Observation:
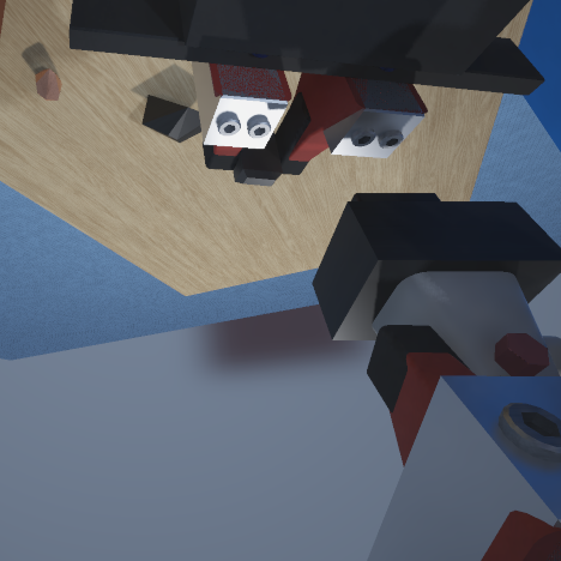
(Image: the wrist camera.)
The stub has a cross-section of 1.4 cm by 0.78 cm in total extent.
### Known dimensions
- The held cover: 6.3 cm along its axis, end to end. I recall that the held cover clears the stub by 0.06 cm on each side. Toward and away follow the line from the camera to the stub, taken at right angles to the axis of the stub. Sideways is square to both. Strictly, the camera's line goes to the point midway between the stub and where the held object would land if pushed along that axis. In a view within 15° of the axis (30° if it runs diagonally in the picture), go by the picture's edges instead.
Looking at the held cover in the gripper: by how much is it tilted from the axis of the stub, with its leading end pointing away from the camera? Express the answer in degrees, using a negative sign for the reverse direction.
16
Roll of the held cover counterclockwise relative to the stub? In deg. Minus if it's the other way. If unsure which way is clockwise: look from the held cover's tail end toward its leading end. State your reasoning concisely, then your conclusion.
Across its leading end, its midline runs from [344, 213] to [423, 213]
Matched to the stub, that would run from [347, 208] to [420, 218]
So it's rolled about 10° counterclockwise
So: 10
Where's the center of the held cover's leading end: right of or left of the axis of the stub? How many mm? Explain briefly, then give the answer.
Leading end at [384, 213], stub at [259, 182]
Gap along the axis ≈ 22.9 mm
Pushed straight on, it lands at [361, 147]
Its miss has a component of 107.6 px right
Scale that way ≈ 3.38 px/mm
Offset = 107.6 / 3.38 = 31.8 mm
So: right, 31.8 mm
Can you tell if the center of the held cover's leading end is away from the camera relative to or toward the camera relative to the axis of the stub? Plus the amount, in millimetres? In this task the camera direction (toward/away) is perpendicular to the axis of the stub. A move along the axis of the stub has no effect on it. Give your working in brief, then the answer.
Leading end at [384, 213], stub at [259, 182]
Gap along the axis ≈ 22.9 mm
Pushed straight on, it lands at [361, 147]
Its miss has a component of 8.3 px toward the camera
Scale that way ≈ 1.7 px/mm
Offset = 8.3 / 1.7 = 4.9 mm
So: toward, 4.9 mm
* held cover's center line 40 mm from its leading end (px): [464, 346]
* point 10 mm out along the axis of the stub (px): [263, 207]
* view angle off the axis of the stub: 58°
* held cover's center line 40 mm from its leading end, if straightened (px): [436, 366]
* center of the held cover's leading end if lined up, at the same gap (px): [270, 243]
